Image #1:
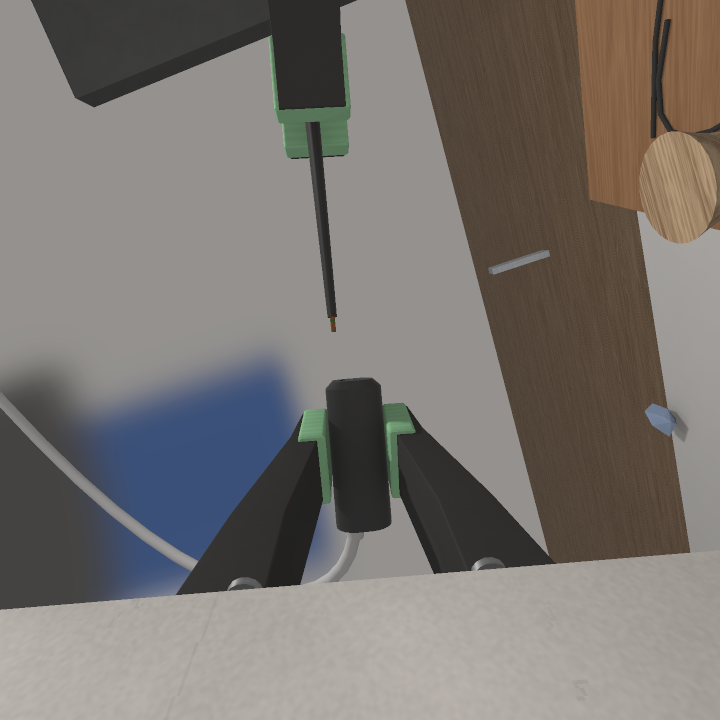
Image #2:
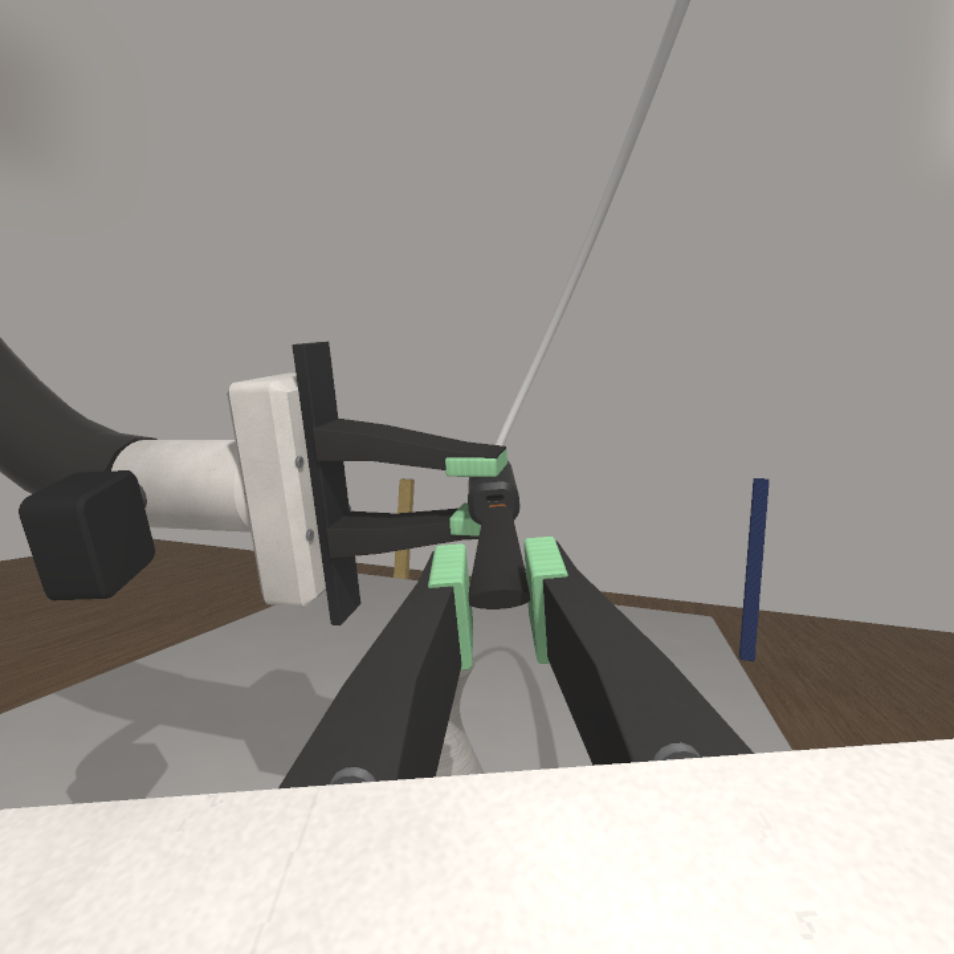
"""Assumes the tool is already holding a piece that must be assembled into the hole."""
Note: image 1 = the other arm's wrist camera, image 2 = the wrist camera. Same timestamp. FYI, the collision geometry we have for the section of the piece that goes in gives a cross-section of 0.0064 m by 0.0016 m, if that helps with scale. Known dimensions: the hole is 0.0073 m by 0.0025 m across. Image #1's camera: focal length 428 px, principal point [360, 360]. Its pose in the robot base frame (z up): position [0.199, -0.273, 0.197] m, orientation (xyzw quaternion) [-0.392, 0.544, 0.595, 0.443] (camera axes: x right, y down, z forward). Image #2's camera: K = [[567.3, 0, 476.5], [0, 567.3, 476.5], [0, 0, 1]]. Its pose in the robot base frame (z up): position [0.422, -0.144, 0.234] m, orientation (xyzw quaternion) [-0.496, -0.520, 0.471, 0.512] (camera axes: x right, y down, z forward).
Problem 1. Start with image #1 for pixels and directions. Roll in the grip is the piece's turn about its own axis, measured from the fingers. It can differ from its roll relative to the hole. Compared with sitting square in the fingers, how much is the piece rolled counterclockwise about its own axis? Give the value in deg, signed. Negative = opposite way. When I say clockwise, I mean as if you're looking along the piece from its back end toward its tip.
0
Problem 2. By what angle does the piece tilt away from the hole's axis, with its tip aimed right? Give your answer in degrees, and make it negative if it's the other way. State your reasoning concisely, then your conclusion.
Tip at [333, 331]
50 mm back along its center line: [318, 180]
If it were straight, that would be at [321, 182]
The difference has a component of 3.1 px left
At about 3.02 px/mm, that's 3.1 / 3.02 = 1.0 mm
Its back end leans asin(1.0 / 50) = 1° that way, so its tip points right
=> 1
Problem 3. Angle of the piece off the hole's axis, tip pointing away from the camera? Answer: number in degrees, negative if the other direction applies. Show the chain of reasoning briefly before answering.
If it were straight, the piece would be seen about 94° from end-on
It's seen about 92° from end-on
Its back end leans 94 - 92 = 2° towards the camera, so its tip points away from the camera
=> 2
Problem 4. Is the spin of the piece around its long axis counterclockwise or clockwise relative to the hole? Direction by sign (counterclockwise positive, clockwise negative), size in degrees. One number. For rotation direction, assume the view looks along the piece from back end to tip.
0
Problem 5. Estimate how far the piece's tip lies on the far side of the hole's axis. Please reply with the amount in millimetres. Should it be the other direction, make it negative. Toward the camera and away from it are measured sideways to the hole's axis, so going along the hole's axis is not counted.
0.5
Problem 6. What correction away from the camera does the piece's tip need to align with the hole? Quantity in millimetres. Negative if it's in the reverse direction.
-0.5
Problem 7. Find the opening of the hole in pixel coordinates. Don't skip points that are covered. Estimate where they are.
[342, 380]
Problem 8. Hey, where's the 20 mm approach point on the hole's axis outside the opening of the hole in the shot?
[338, 320]
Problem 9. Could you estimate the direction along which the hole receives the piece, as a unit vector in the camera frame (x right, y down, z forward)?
[0.08, 1.00, 0.01]
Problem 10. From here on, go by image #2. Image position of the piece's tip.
[497, 506]
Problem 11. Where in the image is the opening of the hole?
[495, 498]
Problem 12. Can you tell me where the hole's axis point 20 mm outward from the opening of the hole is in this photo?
[496, 514]
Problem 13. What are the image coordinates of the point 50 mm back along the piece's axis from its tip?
[498, 557]
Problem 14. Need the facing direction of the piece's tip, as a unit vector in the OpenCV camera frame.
[0.03, -0.24, 0.97]
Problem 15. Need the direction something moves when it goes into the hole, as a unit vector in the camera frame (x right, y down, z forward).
[0.00, -0.26, 0.97]
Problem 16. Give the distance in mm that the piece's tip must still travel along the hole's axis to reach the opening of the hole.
16.4 mm
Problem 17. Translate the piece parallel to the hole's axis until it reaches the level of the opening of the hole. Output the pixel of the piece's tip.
[495, 493]
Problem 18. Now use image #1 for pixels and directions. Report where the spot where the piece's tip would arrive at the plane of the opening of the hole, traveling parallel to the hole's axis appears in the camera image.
[337, 380]
